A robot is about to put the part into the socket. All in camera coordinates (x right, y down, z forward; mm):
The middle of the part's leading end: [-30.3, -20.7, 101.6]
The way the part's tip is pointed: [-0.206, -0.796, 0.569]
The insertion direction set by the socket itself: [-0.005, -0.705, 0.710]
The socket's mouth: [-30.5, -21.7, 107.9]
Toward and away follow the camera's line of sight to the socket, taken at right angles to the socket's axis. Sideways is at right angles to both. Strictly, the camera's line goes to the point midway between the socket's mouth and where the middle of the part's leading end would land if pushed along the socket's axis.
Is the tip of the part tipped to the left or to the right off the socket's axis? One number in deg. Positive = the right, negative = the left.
-15
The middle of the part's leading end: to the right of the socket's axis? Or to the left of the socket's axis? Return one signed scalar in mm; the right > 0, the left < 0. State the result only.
-1.5
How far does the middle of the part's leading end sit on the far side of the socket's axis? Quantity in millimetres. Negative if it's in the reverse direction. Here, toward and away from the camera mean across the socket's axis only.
-3.4
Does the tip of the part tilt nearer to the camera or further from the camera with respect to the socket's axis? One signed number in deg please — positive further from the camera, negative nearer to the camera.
-3
